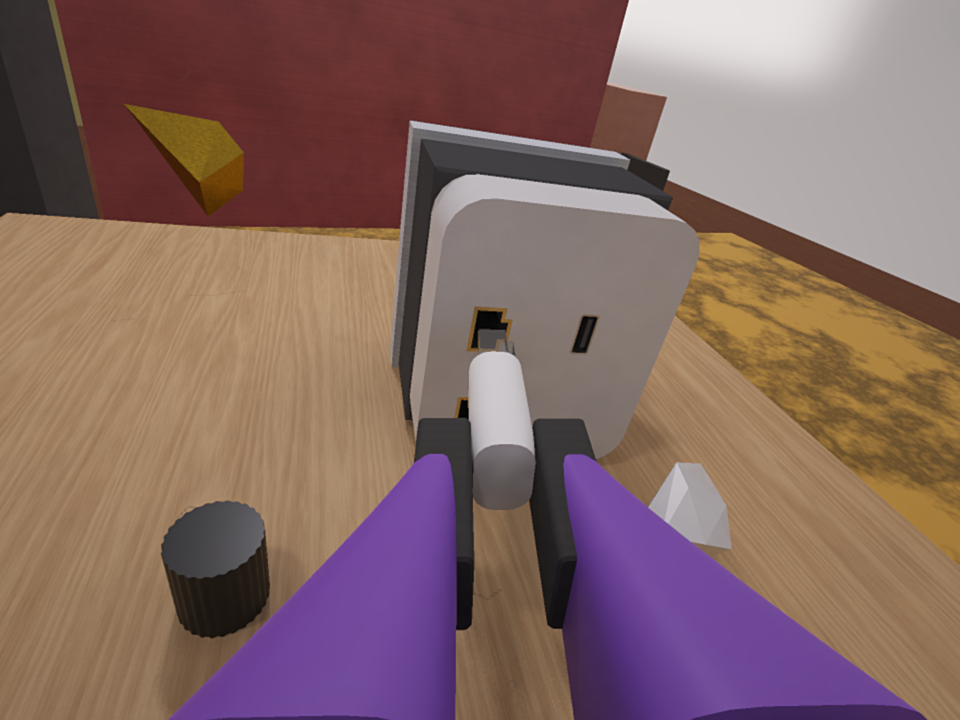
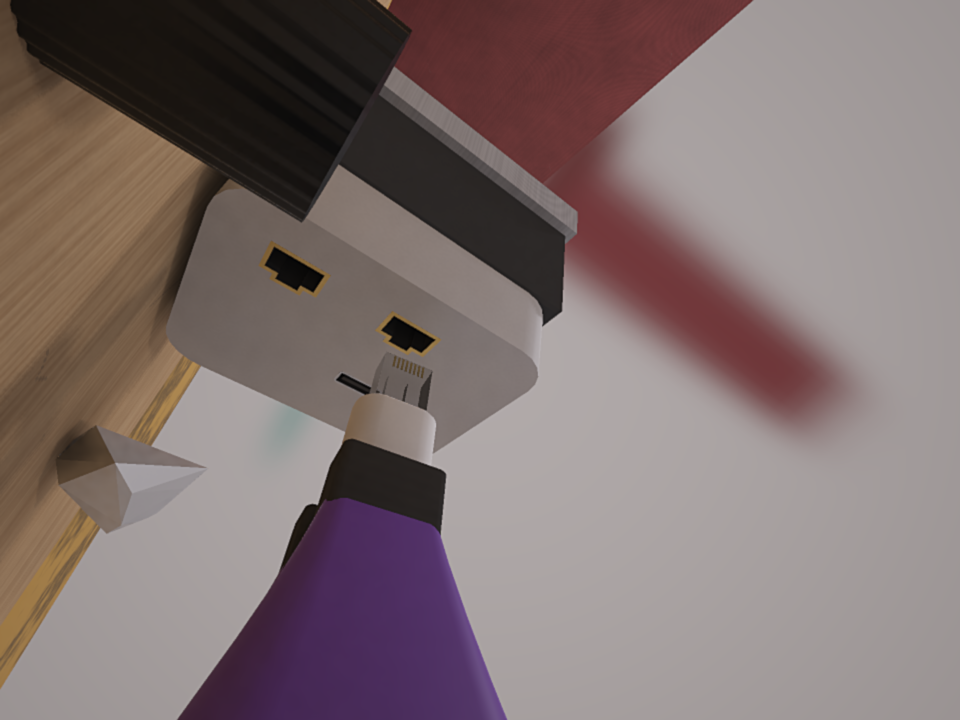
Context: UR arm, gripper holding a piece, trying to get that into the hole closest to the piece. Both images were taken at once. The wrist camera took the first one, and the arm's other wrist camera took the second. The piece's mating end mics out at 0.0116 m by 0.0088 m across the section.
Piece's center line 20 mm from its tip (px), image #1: (495, 396)
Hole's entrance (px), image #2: (408, 335)
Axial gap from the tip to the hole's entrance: 11.5 mm
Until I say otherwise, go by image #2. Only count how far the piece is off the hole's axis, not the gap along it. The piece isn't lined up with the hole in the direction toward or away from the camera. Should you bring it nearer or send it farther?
Farther
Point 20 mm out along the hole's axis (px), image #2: (388, 399)
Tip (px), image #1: (490, 349)
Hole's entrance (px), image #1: (486, 330)
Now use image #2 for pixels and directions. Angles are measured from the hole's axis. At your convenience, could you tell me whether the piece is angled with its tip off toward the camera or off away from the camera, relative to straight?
Away
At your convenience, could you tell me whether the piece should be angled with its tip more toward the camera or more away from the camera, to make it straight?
Toward
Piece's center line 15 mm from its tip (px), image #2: (394, 417)
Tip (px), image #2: (404, 369)
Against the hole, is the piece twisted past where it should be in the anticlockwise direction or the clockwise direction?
anticlockwise
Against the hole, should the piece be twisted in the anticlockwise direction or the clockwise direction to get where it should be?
clockwise
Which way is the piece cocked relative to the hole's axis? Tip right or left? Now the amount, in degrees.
3 deg left
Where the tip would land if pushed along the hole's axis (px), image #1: (482, 326)
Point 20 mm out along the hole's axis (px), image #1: (503, 371)
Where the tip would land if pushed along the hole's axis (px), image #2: (414, 334)
